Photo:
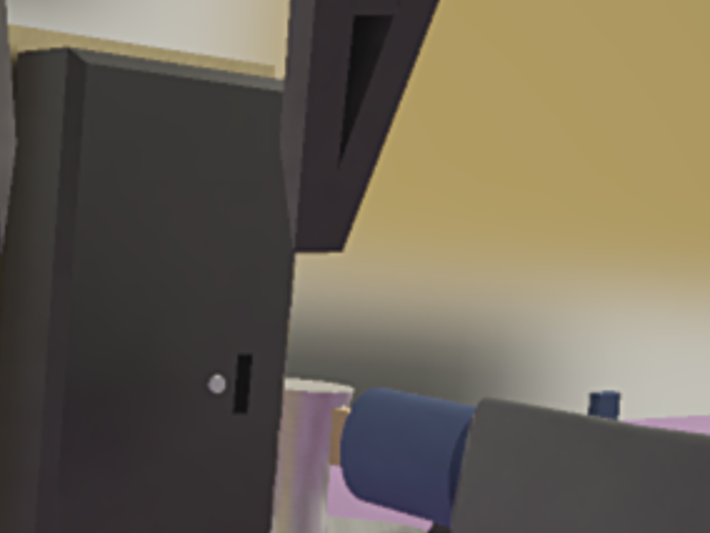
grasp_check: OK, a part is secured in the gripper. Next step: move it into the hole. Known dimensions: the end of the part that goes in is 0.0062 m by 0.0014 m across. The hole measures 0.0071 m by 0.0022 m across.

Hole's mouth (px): (242, 384)
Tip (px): (334, 435)
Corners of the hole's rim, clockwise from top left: (237, 353), (252, 354), (247, 413), (232, 414)
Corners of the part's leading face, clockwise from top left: (331, 407), (341, 406), (338, 463), (328, 464)
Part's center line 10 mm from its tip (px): (399, 451)
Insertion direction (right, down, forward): [-0.56, -0.16, 0.81]
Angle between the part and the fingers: 0.0°
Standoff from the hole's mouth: 16.8 mm
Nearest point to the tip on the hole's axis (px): (338, 405)
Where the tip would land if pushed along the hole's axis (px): (239, 412)
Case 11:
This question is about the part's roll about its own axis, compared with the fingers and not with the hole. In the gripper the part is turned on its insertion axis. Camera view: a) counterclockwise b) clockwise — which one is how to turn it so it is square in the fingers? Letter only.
b
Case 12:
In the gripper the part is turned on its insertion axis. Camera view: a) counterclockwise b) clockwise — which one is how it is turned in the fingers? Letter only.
a
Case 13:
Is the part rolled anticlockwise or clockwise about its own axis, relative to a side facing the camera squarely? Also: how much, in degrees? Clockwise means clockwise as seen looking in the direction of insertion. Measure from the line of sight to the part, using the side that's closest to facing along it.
14.7° anticlockwise
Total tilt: 0.0°
